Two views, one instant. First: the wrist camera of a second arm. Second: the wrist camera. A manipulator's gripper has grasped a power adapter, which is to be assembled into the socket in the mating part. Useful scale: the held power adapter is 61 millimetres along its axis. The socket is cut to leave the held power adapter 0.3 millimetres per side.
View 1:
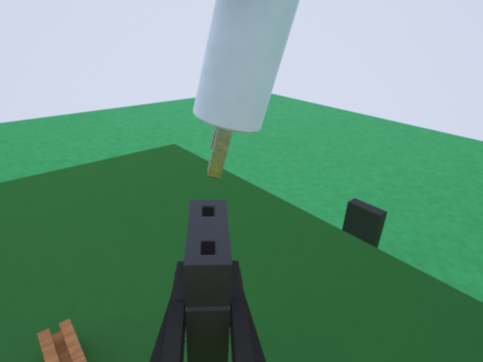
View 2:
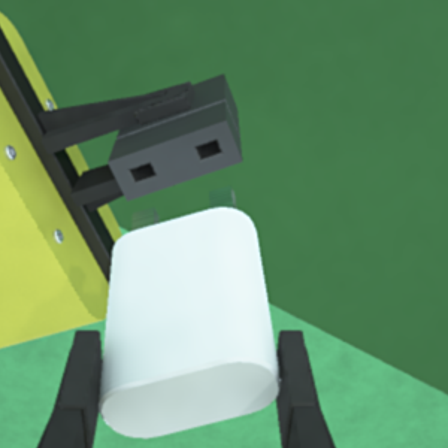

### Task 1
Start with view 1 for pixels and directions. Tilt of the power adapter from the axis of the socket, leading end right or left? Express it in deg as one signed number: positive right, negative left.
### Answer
-12.3
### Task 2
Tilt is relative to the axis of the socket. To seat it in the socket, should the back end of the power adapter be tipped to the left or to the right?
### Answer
left
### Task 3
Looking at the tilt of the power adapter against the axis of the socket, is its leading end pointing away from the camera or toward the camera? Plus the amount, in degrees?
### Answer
Away, 0.8 degrees
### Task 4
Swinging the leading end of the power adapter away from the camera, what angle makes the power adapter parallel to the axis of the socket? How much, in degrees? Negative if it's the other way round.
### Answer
-0.8
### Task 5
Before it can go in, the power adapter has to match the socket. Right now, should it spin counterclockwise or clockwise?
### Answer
counterclockwise
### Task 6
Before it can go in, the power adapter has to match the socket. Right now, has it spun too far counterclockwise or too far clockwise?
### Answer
clockwise
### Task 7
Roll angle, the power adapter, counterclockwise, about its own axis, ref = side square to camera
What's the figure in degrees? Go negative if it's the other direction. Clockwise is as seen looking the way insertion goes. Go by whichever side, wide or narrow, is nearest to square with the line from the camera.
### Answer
3.5
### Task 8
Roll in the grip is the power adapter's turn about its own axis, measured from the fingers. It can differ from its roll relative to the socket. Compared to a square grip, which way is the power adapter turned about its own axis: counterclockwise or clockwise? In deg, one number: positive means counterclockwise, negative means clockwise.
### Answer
19.5
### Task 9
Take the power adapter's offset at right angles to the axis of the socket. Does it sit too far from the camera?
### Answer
Yes.
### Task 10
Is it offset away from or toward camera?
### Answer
Away
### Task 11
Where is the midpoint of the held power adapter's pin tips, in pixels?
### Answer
(214, 159)
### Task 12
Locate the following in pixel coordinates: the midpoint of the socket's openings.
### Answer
(208, 227)
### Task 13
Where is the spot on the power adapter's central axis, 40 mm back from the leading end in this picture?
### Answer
(247, 31)
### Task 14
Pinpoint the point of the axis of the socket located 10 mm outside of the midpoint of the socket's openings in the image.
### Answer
(208, 203)
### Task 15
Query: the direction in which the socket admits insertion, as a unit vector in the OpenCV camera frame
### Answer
[-0.03, 0.90, 0.44]
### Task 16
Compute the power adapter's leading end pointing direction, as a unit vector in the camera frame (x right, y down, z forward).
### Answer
[-0.25, 0.87, 0.43]
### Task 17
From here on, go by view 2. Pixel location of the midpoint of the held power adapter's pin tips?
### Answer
(183, 203)
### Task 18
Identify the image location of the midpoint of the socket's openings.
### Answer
(175, 161)
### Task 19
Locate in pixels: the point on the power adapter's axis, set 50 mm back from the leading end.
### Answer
(189, 354)
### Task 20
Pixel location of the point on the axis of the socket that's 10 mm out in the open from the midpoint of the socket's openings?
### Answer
(173, 176)
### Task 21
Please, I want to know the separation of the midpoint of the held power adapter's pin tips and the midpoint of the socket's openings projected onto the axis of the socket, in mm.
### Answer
25.0 mm
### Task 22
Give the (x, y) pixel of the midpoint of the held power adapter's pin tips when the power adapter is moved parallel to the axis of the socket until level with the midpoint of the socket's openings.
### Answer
(187, 164)
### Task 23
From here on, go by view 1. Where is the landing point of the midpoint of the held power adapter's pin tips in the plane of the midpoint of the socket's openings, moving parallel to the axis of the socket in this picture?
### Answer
(214, 222)
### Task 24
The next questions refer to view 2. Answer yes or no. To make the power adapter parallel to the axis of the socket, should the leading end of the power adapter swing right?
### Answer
Yes
